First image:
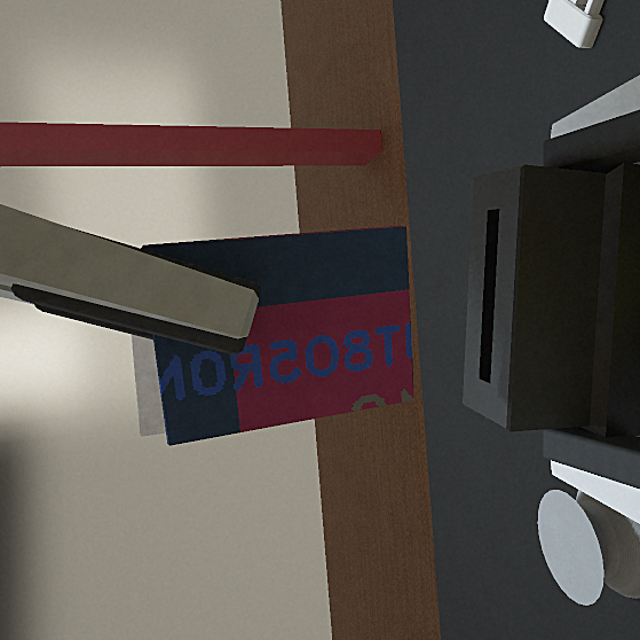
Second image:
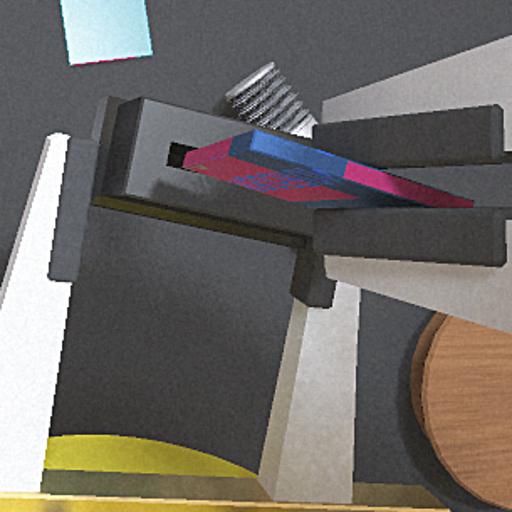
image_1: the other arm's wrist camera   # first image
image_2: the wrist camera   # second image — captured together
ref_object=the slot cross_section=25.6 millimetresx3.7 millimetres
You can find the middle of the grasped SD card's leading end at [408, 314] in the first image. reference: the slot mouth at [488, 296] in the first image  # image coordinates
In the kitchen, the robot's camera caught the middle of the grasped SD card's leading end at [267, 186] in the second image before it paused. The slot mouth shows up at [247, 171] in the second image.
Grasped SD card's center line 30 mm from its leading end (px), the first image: [173, 345]
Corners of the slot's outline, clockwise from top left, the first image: [487, 210], [499, 208], [490, 383], [478, 378]
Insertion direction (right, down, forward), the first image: [0.94, 0.01, 0.35]
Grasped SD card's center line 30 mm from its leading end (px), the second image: [357, 176]
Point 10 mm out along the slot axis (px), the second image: [275, 169]
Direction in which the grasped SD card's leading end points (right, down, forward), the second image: [-0.15, 0.03, 0.99]
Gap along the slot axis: 13.8 mm
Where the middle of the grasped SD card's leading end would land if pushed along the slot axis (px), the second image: [228, 187]
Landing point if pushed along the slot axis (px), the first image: [497, 314]
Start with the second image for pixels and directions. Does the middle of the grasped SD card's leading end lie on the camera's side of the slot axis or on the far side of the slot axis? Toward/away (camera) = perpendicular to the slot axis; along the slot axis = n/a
Camera's side
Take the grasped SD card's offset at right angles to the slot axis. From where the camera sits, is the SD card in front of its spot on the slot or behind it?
in front
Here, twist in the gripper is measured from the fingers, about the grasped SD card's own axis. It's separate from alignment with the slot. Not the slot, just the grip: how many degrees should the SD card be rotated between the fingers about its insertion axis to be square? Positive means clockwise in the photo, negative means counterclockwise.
-18°
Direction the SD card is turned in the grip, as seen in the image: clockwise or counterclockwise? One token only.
clockwise
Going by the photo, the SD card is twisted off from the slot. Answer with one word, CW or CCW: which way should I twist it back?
CCW
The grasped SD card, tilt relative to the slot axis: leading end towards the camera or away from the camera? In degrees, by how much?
Away, 7 degrees
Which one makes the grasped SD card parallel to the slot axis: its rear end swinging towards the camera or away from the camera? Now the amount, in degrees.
Away, 7 degrees
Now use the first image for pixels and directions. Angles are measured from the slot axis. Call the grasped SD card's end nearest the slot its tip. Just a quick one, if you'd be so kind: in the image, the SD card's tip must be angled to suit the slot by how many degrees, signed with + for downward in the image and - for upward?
+7°
